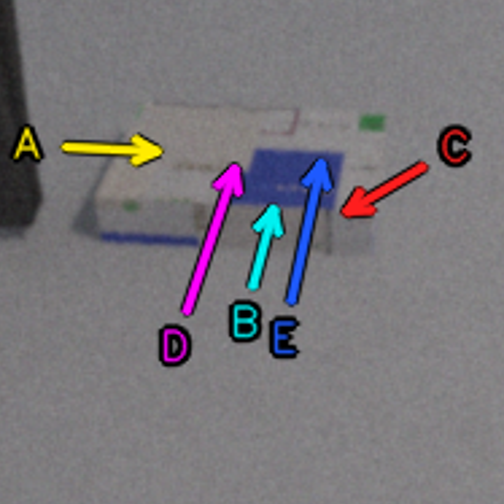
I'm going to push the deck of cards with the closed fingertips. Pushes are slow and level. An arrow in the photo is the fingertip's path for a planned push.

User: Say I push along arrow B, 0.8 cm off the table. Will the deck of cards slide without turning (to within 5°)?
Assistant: No.
